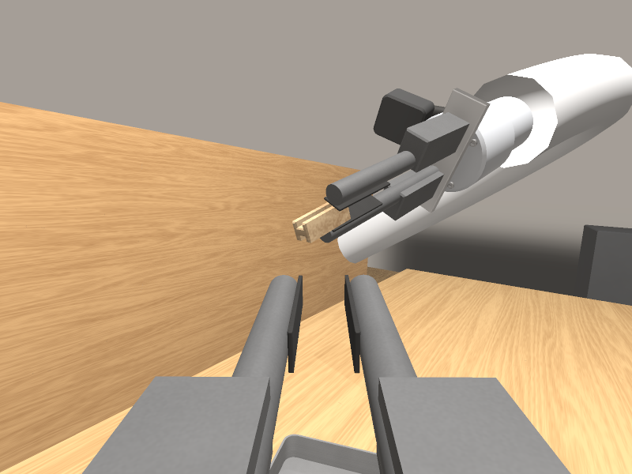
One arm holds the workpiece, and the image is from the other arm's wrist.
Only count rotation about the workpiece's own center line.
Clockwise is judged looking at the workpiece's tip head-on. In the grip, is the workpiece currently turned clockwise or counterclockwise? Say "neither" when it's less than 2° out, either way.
Counterclockwise
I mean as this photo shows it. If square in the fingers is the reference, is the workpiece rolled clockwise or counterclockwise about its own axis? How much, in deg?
Counterclockwise, 31.4°
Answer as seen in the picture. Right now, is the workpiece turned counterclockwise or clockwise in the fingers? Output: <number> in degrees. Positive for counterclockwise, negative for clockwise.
31.4
